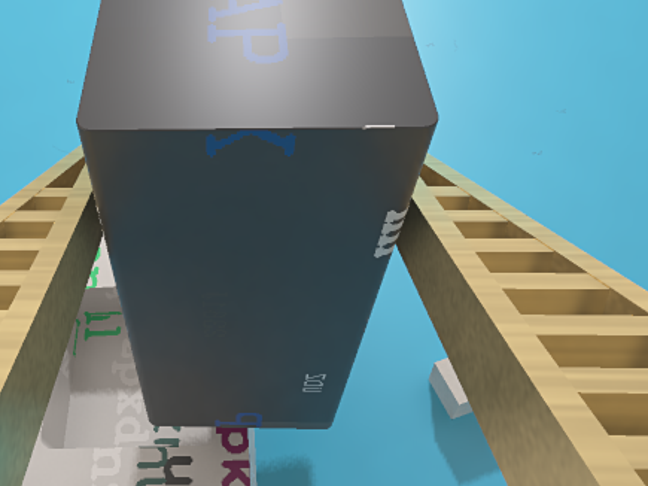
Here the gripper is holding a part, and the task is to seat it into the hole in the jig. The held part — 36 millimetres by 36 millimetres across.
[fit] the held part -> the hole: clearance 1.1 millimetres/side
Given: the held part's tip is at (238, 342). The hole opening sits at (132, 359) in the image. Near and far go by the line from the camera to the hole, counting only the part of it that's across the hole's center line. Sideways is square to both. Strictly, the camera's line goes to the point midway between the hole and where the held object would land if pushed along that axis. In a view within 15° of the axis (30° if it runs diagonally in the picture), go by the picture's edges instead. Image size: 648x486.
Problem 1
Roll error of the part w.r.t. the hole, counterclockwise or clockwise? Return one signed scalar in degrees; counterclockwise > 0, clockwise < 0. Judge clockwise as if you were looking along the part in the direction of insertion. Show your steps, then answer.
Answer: Across its leading end, its midline runs from (153, 341) to (324, 343)
Matched to the hole, that would run from (153, 342) to (324, 343)
So it's rolled about 1° clockwise
=> -1
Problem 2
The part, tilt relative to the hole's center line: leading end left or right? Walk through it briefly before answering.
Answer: Leading end at (238, 342)
50 mm back along its center line: (243, 189)
If it were straight, that would be at (206, 205)
The difference has a component of 41.1 px right
At about 6.56 px/mm, that's 41.1 / 6.56 = 6.3 mm
Its upper end leans asin(6.3 / 50) = 7° that way, so its leading end points left
=> left
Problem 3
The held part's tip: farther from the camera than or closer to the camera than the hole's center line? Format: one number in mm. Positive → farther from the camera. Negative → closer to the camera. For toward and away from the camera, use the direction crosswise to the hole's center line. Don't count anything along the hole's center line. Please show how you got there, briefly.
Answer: Leading end at (238, 342), hole at (132, 359)
Gap along the axis ≈ 7.3 mm
Pushed straight in, it lands at (241, 356)
Its miss has a component of 40.5 px closer to the camera
Scale that way ≈ 4.2 px/mm
Offset = 40.5 / 4.2 = 9.6 mm
=> -9.6
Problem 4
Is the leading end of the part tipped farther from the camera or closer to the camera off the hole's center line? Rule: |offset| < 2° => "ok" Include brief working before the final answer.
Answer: Leading end at (238, 342)
50 mm back along its center line: (243, 189)
If it were straight, that would be at (206, 205)
The difference has a component of 1.9 px farther from the camera
At about 5.4 px/mm, that's 1.9 / 5.4 = 0.4 mm
Its upper end leans asin(0.4 / 50) = 0° that way
=> ok
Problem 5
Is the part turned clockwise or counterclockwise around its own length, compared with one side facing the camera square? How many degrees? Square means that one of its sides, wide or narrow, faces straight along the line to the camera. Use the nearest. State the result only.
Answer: counterclockwise, 3°
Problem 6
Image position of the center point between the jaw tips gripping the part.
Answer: (241, 157)
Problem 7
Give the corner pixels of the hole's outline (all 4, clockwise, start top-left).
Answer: (62, 289), (214, 280), (216, 444), (38, 449)
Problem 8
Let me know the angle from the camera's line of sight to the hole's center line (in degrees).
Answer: 26°
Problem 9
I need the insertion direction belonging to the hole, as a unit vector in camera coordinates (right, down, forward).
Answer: [0.17, 0.60, 0.79]
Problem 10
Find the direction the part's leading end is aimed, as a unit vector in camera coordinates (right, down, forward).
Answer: [0.05, 0.64, 0.76]
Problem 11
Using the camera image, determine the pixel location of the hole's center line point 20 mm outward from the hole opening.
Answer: (109, 321)
